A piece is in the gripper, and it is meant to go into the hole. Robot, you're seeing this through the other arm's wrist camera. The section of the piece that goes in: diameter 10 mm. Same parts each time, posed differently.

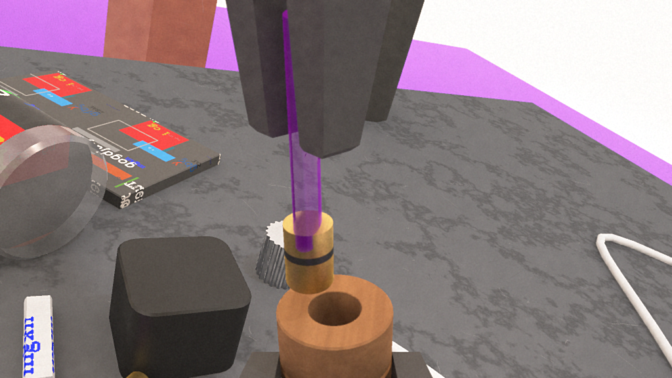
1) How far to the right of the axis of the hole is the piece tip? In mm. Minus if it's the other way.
-4.9
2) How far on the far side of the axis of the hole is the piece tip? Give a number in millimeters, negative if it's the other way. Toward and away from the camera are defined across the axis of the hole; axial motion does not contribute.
1.5
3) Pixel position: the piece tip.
[310, 280]
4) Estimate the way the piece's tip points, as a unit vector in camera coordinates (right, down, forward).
[0.01, 0.89, 0.46]

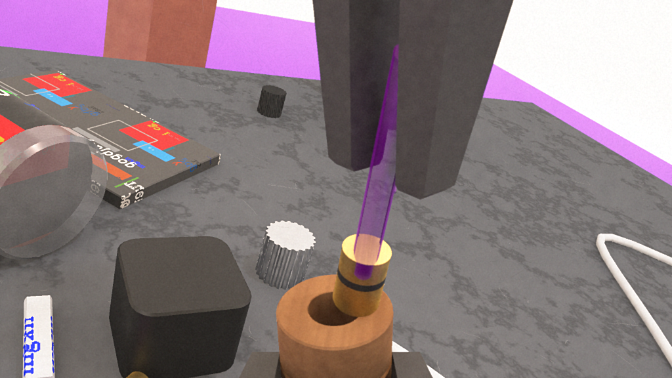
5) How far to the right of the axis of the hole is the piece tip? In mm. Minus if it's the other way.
4.5
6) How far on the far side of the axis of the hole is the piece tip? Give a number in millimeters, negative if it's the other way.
0.9
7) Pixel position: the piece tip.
[355, 300]
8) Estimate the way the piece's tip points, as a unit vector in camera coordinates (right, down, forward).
[-0.14, 0.84, 0.52]

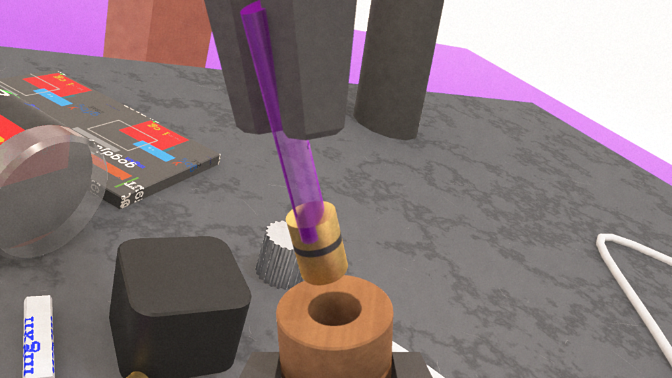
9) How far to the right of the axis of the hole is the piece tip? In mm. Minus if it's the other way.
-1.8
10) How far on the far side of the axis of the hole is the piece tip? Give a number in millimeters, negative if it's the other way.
1.9
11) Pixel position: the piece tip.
[324, 270]
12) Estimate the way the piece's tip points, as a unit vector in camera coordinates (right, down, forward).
[0.19, 0.87, 0.46]

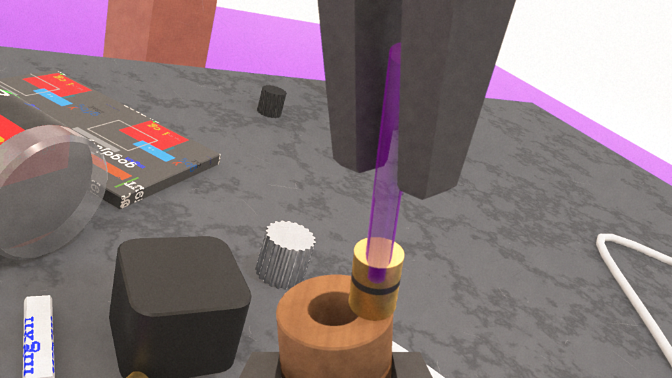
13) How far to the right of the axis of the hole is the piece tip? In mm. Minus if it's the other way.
7.9
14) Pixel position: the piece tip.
[372, 304]
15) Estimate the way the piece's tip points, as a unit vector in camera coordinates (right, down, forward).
[-0.07, 0.85, 0.52]

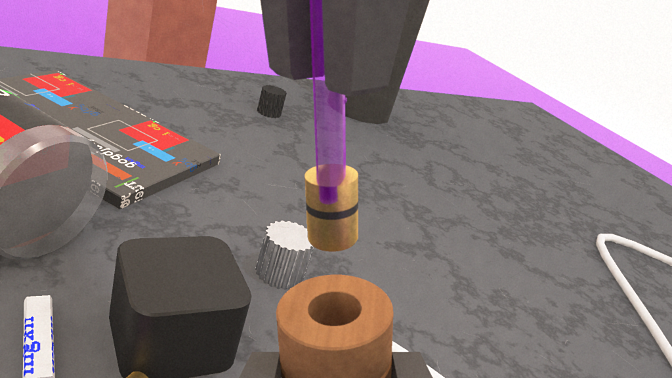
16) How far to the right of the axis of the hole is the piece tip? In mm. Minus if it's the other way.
0.0
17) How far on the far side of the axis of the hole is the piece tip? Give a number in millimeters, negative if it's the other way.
0.0
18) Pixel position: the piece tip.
[332, 238]
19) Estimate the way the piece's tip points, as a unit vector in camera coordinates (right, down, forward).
[0.02, 0.89, 0.45]

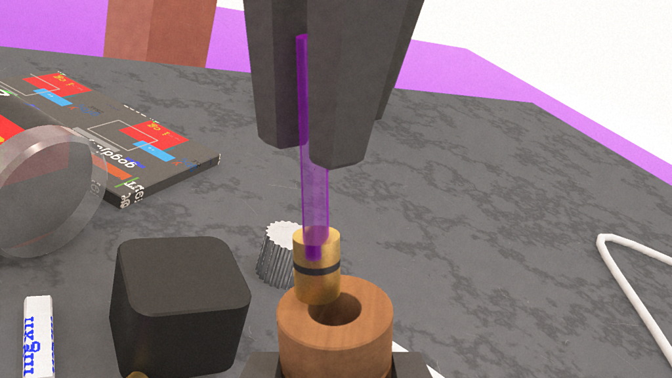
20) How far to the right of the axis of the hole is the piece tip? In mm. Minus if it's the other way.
-3.5
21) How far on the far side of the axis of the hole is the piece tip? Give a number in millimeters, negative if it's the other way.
4.2
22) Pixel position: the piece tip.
[317, 293]
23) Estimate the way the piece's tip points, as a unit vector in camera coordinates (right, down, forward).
[0.01, 0.94, 0.35]

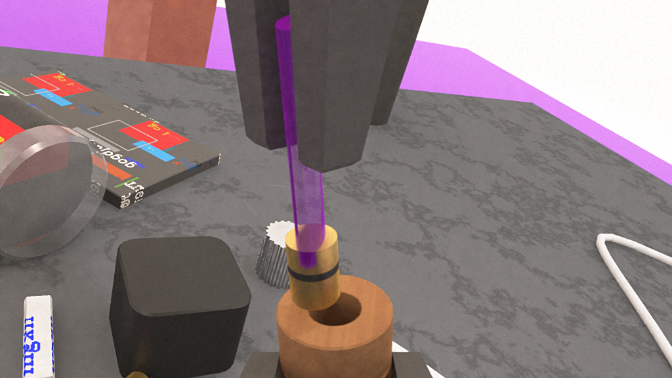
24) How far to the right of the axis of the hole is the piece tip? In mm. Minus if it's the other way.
-3.8
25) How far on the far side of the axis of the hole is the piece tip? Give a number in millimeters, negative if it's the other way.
-3.0
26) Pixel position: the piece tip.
[315, 294]
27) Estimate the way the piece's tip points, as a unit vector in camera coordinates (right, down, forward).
[0.05, 0.88, 0.48]

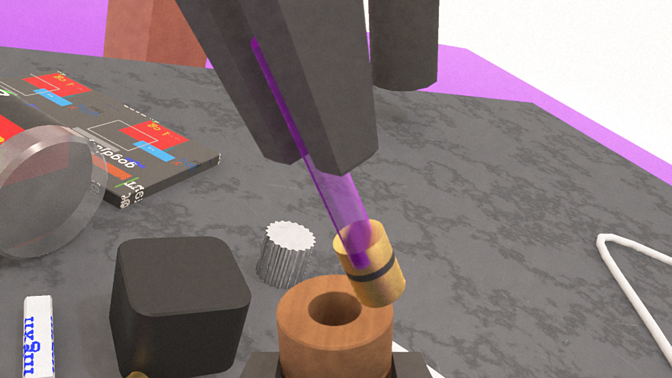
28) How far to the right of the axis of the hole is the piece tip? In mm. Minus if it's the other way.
9.6
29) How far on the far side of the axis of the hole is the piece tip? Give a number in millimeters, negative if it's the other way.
-4.7
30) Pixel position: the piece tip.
[381, 290]
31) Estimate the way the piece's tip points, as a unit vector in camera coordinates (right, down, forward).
[0.35, 0.80, 0.48]
